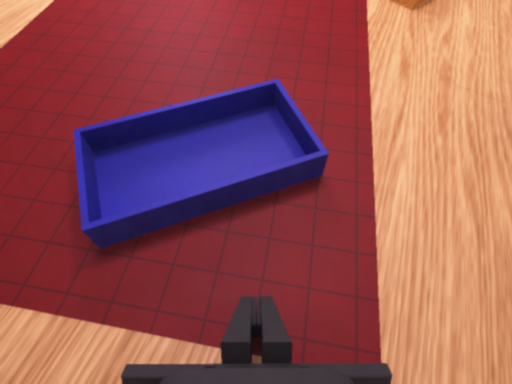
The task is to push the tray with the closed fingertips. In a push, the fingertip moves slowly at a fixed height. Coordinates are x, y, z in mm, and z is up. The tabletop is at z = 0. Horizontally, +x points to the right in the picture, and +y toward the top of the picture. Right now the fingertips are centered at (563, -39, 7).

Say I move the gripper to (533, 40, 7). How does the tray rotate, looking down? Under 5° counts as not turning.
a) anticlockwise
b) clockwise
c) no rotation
c
